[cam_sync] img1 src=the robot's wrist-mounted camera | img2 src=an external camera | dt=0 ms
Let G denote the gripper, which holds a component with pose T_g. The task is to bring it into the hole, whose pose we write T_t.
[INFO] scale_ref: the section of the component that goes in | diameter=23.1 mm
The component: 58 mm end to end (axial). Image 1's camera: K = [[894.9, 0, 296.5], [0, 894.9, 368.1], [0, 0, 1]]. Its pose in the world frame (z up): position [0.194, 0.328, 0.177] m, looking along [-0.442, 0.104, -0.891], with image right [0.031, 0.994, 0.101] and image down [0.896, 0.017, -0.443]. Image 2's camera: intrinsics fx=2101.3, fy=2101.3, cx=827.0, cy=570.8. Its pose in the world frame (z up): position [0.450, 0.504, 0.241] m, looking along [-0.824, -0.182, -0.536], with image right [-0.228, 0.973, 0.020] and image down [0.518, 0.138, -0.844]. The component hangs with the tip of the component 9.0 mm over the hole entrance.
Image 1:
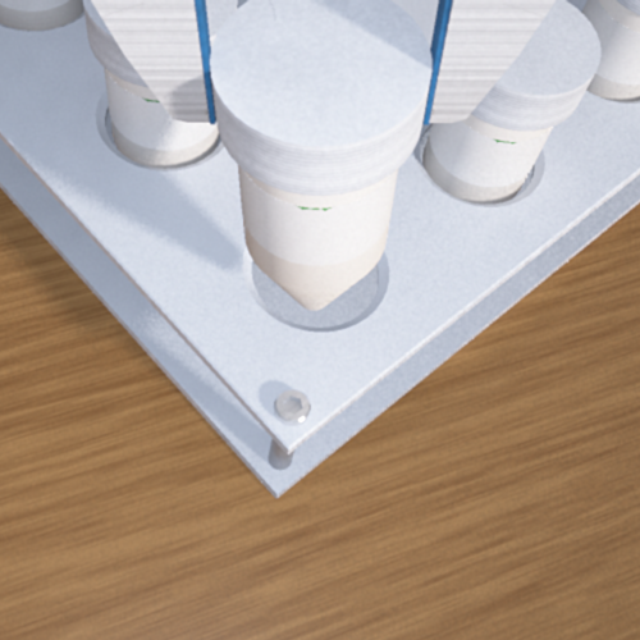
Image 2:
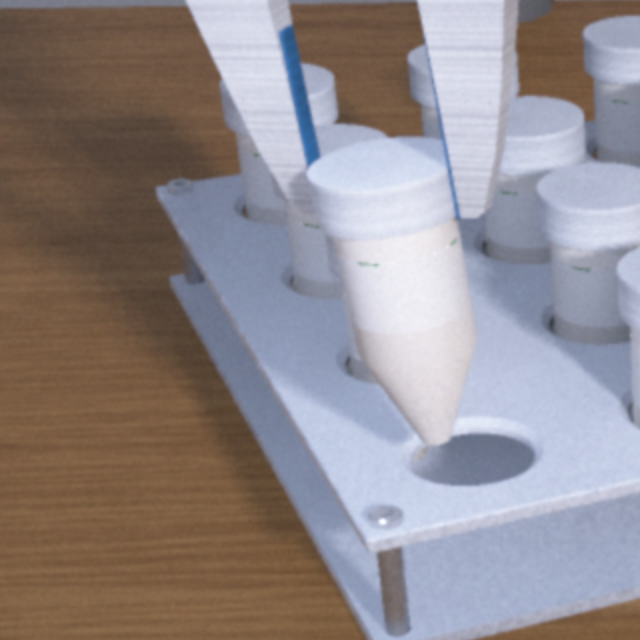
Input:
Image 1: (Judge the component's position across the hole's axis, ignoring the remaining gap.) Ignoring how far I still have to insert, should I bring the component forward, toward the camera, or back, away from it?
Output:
I should bring it back.
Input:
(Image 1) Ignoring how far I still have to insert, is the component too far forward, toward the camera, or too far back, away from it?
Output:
It's too far forward.
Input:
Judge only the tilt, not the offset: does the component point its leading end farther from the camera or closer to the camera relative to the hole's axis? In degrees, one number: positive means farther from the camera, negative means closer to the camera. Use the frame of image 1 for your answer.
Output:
1
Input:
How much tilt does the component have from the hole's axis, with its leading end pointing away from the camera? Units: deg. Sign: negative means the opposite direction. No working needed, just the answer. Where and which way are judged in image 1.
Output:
1
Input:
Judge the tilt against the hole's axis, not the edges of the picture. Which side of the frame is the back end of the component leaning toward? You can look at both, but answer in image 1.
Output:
Left
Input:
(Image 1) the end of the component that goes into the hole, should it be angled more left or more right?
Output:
left
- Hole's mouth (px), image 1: (316, 267)
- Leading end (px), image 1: (313, 296)
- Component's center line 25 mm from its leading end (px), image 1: (316, 214)
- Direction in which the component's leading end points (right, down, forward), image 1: [0.00, 0.44, 0.90]
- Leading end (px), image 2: (436, 438)
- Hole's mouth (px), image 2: (472, 450)
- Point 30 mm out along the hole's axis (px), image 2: (461, 318)
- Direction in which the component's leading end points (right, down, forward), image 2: [0.08, 0.85, 0.51]
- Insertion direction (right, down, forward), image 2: [-0.02, 0.84, 0.54]
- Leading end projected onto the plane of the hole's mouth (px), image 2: (440, 477)
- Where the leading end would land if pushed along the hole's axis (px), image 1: (307, 320)
